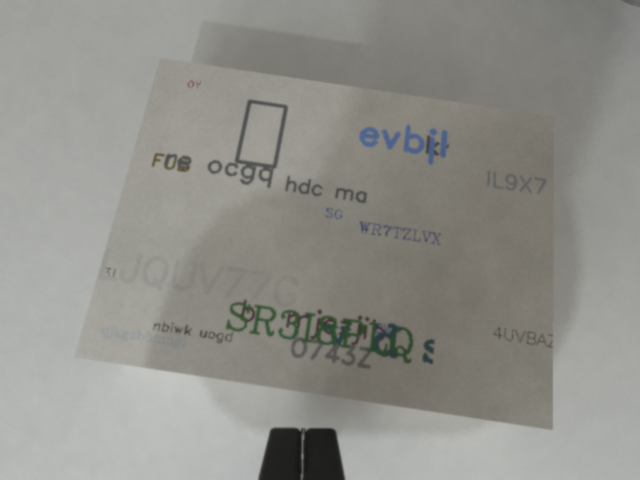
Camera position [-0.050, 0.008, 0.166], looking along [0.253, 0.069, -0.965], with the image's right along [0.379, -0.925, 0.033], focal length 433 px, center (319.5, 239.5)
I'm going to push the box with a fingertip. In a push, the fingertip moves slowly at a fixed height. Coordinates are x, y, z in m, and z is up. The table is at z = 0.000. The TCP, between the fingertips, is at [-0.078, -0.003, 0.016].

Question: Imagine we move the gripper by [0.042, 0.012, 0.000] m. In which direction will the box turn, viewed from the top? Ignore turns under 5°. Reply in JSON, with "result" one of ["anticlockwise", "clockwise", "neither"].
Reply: {"result": "neither"}
